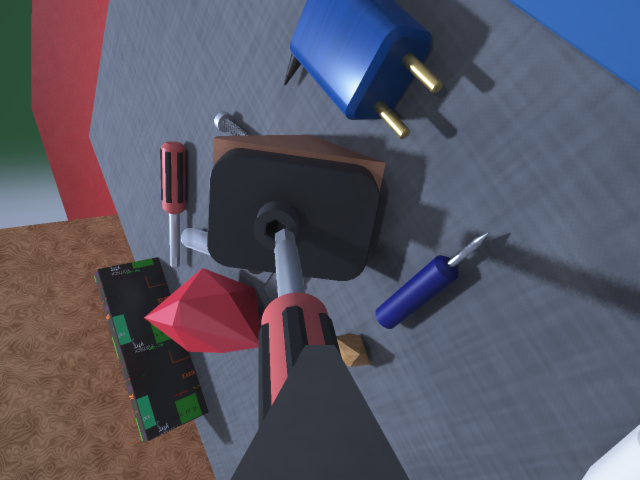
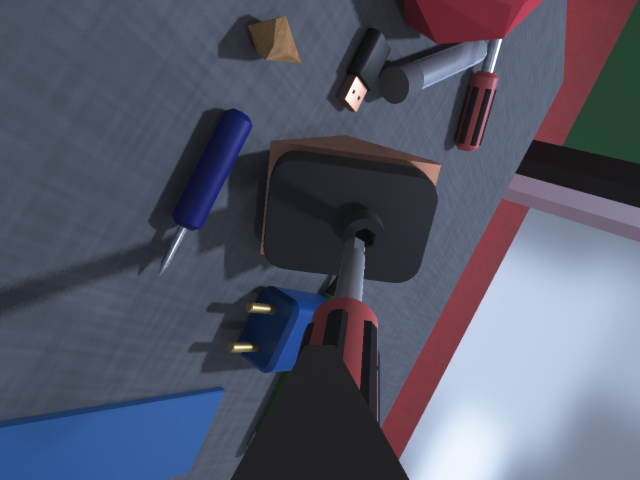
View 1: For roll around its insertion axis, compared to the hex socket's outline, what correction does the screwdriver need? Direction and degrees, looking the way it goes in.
Clockwise 8°
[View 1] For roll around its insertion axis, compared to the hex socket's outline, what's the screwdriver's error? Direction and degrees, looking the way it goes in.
Counterclockwise 8°
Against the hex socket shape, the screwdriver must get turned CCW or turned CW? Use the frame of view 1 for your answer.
CW
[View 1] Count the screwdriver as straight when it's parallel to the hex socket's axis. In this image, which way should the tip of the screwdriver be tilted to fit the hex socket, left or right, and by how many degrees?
Right, 8 degrees
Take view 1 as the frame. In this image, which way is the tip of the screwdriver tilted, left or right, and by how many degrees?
Left, 8 degrees
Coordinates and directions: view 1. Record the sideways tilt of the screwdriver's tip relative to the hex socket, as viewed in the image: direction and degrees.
Left, 8°
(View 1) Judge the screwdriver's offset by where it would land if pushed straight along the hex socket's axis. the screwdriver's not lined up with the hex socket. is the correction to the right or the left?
to the left
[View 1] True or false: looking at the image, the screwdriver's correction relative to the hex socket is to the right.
False
